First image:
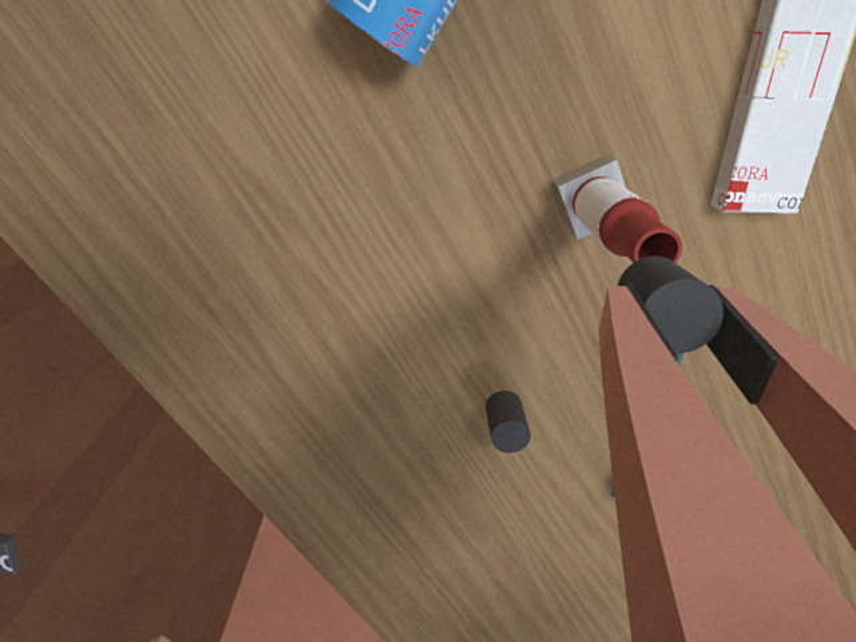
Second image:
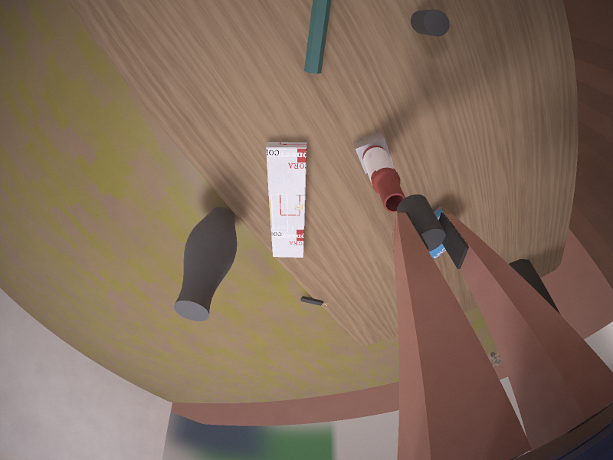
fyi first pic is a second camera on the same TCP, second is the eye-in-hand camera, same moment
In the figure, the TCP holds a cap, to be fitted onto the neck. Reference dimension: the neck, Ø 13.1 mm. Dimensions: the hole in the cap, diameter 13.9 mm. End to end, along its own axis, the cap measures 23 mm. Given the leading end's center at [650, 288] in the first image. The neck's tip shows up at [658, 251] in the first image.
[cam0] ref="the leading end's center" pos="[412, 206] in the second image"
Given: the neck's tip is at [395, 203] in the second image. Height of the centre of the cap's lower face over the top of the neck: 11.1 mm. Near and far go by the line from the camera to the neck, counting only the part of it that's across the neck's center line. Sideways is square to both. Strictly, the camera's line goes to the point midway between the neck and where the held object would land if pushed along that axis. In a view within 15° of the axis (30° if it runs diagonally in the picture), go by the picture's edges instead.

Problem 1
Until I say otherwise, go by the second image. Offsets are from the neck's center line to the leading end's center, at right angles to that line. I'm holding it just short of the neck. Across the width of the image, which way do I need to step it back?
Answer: To the left.
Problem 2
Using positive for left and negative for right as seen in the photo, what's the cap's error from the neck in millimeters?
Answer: -7.5 mm
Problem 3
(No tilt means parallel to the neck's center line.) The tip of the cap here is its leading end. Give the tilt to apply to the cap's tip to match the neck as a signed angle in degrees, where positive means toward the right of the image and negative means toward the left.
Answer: +2°
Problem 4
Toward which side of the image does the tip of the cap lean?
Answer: Left
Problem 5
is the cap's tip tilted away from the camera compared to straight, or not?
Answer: no
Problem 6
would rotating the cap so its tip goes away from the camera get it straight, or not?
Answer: yes
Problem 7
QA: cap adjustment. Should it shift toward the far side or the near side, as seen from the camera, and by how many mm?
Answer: Far side, 2.6 mm
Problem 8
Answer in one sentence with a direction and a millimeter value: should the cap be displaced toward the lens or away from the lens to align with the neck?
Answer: It should be displaced 2.6 mm away from the lens.
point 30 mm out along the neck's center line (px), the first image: [711, 295]
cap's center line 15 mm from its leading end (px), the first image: [669, 305]
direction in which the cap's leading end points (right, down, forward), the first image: [0.10, -0.32, 0.94]
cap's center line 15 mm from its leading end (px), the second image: [422, 228]
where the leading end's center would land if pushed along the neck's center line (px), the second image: [406, 194]
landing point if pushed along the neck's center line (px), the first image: [635, 273]
